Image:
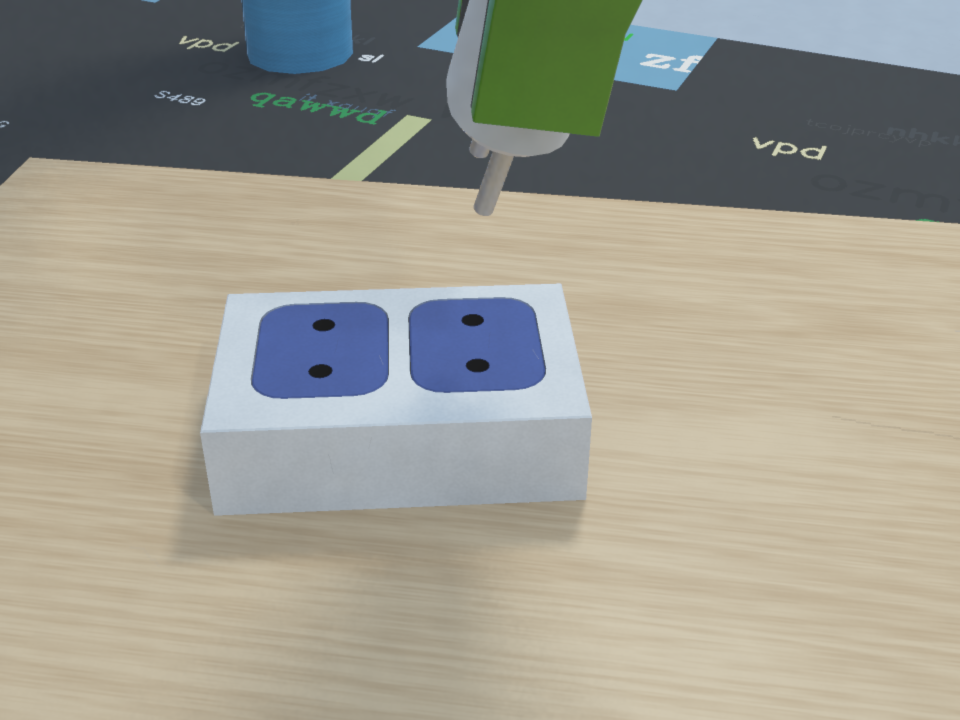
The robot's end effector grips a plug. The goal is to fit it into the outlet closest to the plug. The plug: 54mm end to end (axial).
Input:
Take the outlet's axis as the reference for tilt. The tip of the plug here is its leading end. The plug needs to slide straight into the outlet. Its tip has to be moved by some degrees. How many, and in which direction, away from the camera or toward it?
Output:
13 degrees, toward the camera.
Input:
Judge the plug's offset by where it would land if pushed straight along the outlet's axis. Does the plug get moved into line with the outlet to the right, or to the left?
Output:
left
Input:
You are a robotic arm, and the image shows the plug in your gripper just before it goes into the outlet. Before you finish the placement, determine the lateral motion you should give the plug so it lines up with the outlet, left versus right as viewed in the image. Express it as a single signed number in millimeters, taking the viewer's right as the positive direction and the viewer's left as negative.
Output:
-1.1 mm
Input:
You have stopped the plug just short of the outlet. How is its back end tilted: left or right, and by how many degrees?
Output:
Right, 15°
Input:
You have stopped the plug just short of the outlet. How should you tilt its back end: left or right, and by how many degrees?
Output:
Left, 15°
